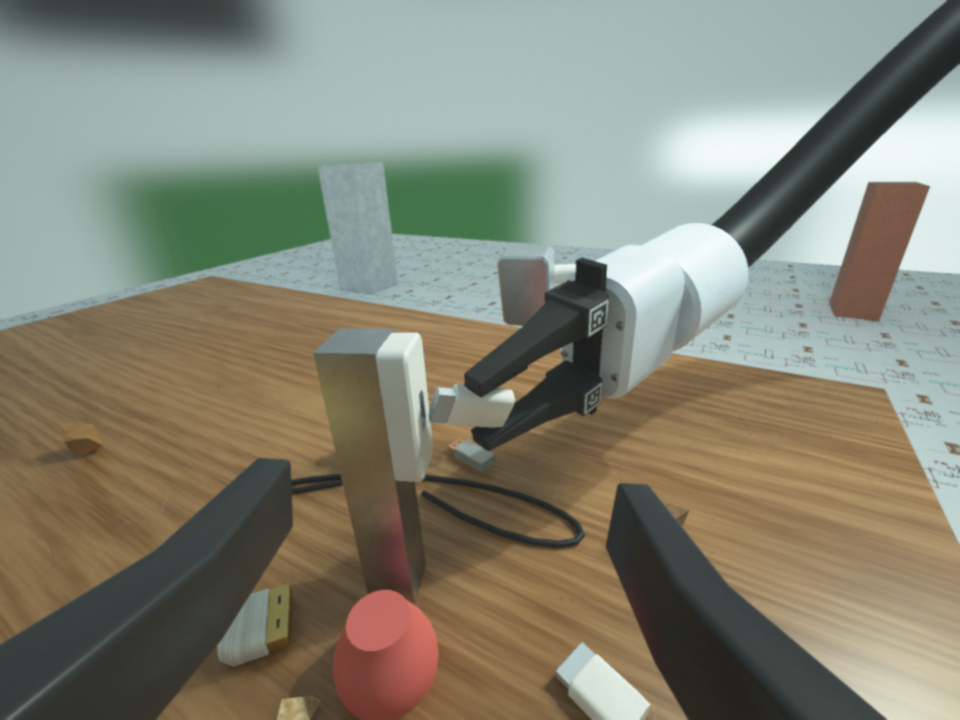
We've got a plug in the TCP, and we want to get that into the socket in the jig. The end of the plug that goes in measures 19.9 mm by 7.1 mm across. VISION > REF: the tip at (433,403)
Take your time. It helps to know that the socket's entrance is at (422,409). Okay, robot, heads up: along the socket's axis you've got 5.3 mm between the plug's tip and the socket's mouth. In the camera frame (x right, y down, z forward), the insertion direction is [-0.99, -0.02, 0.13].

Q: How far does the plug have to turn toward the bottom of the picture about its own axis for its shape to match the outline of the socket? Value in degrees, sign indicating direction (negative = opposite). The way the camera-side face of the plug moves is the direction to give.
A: -16
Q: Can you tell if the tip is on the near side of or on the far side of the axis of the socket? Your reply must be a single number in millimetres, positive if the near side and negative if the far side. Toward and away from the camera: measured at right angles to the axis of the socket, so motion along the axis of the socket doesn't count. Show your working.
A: Tip at (433,403), socket at (422,409)
Gap along the axis ≈ 5.3 mm
Pushed straight in, it lands at (422,402)
Its miss has a component of 0.7 px to the near side
Scale that way ≈ 0.54 px/mm
Offset = 0.7 / 0.54 = 1.3 mm
So: 1.3
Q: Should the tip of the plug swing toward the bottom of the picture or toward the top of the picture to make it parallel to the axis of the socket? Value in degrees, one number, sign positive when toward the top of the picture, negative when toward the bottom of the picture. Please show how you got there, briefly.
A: Tip at (433,403)
30 mm back along its center line: (492,407)
If it were straight, that would be at (497,405)
The difference has a component of 2.5 px toward the bottom of the picture
At about 2.11 px/mm, that's 2.5 / 2.11 = 1.2 mm
Its back end leans asin(1.2 / 30) = 2° that way, so its tip points toward the top of the picture
So: -2
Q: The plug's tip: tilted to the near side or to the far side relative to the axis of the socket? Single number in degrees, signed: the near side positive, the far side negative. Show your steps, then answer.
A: If it were straight, the plug would be seen about 77° from end-on
It's seen about 104° from end-on
Its back end leans 104 - 77 = 27° to the far side, so its tip points to the near side
So: 27
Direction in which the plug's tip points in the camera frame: [-0.94, -0.11, -0.33]
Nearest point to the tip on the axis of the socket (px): (433,409)
